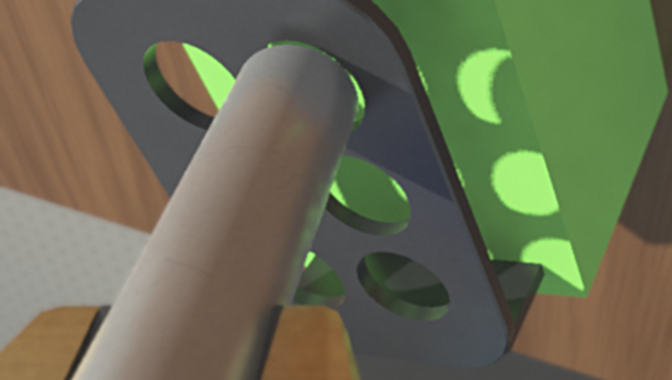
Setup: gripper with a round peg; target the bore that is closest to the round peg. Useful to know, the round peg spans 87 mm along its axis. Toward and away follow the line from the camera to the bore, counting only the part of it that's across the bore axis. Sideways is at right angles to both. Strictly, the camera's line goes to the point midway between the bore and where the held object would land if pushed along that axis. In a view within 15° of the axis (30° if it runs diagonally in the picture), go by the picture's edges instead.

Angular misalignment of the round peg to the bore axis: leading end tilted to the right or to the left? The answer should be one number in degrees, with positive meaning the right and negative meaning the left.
-10
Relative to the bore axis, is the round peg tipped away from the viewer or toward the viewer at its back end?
toward
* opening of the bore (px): (309, 90)
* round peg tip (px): (298, 95)
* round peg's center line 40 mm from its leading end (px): (204, 310)
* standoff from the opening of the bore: 2.6 mm
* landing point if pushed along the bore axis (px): (308, 84)
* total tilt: 17°
